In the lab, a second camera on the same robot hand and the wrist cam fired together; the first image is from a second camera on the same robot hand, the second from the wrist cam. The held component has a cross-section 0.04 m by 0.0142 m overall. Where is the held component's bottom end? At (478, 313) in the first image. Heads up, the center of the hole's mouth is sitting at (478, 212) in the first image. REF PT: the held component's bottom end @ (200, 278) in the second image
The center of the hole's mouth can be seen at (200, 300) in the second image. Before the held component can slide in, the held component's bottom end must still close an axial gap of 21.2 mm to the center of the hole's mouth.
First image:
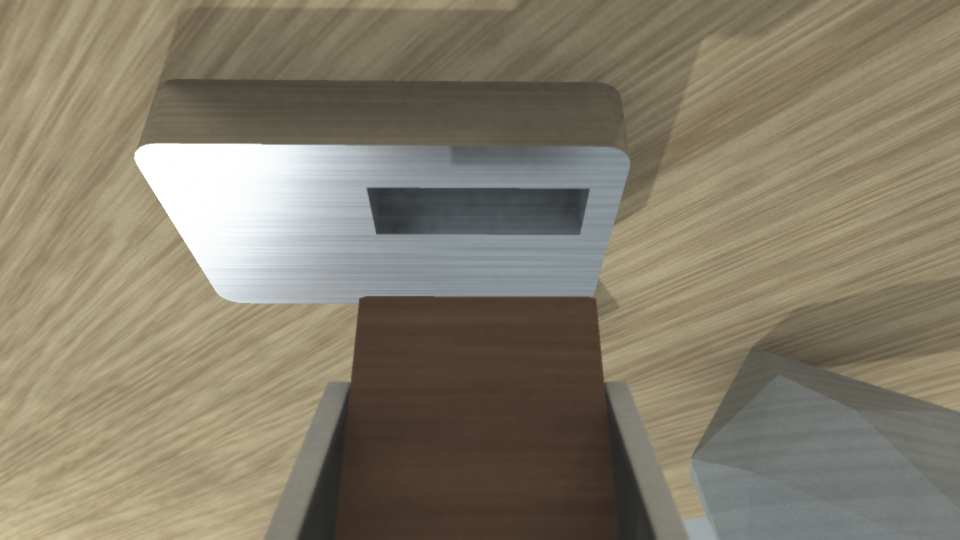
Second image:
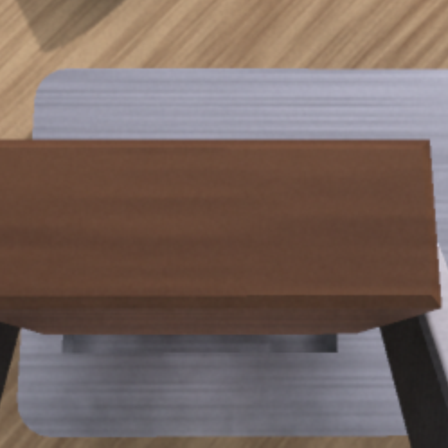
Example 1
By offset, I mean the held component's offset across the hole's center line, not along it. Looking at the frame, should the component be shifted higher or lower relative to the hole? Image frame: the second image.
Lower

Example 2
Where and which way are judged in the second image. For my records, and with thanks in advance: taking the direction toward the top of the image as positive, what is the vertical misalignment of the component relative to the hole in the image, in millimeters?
+1 mm

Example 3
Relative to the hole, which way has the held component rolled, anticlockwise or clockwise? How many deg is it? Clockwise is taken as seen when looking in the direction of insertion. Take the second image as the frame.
0.0°

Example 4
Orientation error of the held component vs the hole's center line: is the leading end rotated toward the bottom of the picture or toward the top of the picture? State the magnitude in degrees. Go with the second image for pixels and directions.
0.0°

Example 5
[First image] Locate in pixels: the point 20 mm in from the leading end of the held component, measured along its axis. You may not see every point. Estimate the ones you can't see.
(477, 421)

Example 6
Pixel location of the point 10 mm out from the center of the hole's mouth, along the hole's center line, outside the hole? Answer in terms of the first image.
(478, 256)

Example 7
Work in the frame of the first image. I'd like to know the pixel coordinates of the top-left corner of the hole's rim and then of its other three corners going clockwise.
(366, 187), (590, 188), (579, 235), (376, 234)

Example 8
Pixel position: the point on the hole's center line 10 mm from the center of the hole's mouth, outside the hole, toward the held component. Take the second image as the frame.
(200, 295)

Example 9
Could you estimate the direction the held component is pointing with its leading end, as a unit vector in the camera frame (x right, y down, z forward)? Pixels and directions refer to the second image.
[-0.02, 0.33, 0.94]

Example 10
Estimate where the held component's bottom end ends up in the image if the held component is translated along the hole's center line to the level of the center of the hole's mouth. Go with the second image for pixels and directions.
(200, 291)

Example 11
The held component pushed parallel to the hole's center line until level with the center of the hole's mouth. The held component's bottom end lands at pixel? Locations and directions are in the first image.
(478, 216)

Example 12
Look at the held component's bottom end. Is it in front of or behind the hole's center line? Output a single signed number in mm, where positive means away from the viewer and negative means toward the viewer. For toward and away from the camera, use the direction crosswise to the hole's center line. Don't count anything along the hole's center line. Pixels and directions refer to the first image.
1

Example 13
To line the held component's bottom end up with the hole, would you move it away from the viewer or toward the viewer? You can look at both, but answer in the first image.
toward
